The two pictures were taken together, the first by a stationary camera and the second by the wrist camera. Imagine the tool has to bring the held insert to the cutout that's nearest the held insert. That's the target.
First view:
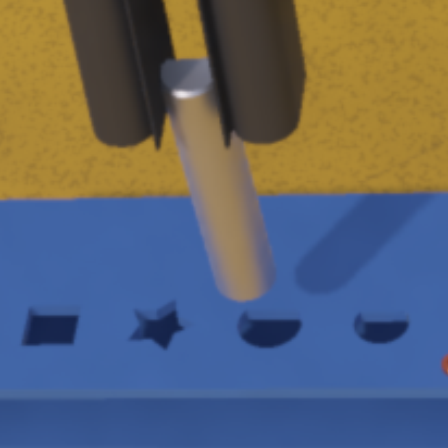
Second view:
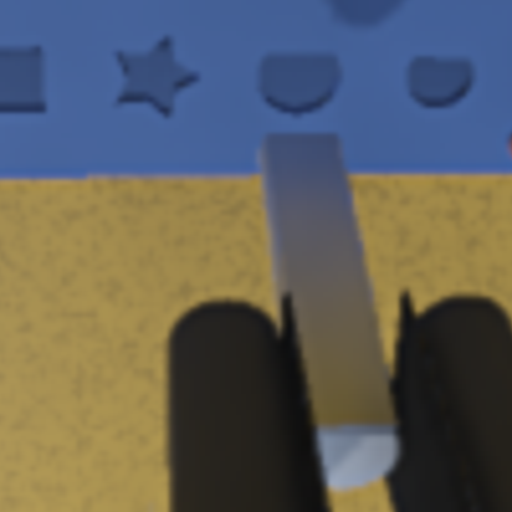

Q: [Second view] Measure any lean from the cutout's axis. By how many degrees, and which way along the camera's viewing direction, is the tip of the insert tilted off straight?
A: 4° toward the camera
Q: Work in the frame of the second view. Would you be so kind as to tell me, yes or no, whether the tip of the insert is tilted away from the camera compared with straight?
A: No
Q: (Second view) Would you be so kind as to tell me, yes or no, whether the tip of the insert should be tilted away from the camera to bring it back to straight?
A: Yes
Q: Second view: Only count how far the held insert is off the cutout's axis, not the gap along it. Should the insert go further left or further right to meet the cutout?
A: right
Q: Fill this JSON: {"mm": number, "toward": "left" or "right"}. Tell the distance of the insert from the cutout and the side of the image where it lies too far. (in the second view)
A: {"mm": 3, "toward": "left"}
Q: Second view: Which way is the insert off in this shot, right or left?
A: It's off to the left.
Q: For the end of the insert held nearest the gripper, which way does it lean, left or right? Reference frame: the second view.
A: left
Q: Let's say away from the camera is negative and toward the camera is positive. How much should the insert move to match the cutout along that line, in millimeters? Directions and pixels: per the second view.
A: +4 mm
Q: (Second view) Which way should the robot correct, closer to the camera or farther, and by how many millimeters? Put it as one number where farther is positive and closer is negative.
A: -4 mm
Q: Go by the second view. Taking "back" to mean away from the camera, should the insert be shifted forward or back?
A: forward
